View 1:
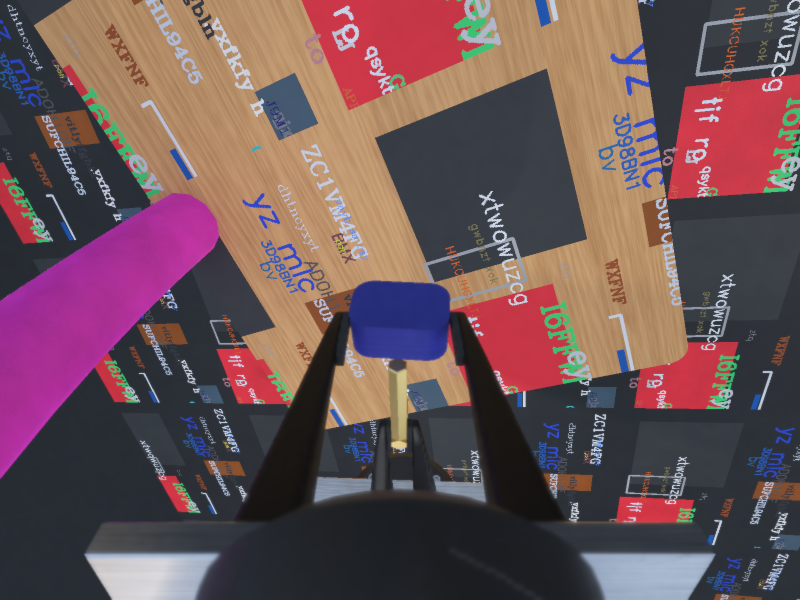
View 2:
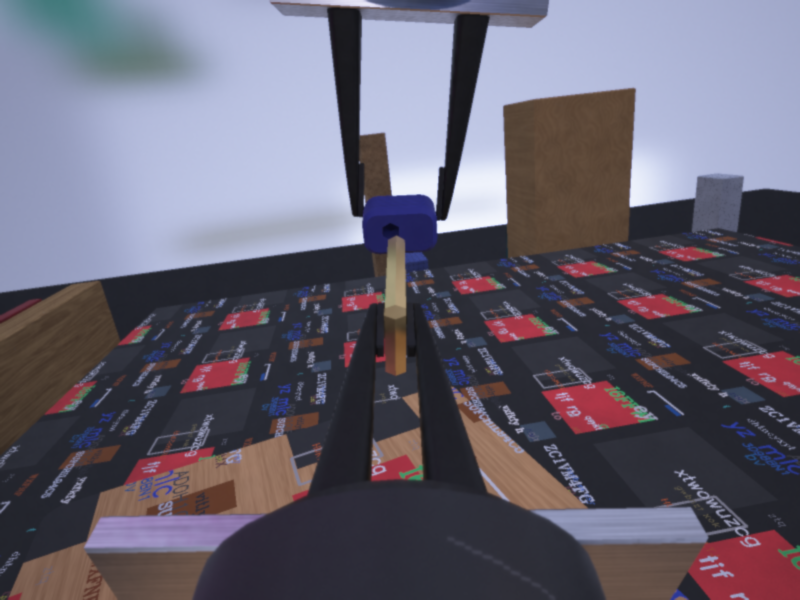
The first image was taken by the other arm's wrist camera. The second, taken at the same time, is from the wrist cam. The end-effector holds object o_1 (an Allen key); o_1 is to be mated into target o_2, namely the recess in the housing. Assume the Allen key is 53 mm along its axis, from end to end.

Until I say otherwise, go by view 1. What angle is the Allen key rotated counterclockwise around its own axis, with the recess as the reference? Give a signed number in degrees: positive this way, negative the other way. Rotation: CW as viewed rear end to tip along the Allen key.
-2
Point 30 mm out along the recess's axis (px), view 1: (392, 393)
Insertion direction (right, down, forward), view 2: [-0.01, -0.55, 0.84]
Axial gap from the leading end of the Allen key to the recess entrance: 12 mm
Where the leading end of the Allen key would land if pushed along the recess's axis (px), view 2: (396, 230)
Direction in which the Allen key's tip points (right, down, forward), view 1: [-0.01, -0.70, -0.71]
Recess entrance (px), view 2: (390, 231)
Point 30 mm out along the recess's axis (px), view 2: (390, 269)
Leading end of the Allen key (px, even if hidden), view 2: (396, 243)
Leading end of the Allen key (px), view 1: (397, 364)
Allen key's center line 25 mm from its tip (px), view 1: (398, 405)
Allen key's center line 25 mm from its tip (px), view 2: (395, 278)
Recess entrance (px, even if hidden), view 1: (389, 340)
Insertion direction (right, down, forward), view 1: [-0.02, -0.71, -0.71]
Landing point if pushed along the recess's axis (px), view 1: (396, 342)

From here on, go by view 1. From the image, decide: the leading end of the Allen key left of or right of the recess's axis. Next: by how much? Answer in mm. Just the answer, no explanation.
2 mm right

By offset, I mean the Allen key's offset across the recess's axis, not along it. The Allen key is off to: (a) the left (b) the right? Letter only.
b

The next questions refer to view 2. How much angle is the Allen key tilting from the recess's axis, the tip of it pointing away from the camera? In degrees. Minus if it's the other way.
0

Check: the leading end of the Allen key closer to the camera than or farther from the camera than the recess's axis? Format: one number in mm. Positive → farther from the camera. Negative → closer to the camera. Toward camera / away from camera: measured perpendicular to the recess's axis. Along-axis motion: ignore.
-1

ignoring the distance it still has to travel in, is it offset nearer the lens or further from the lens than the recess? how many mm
nearer the lens, 1 mm
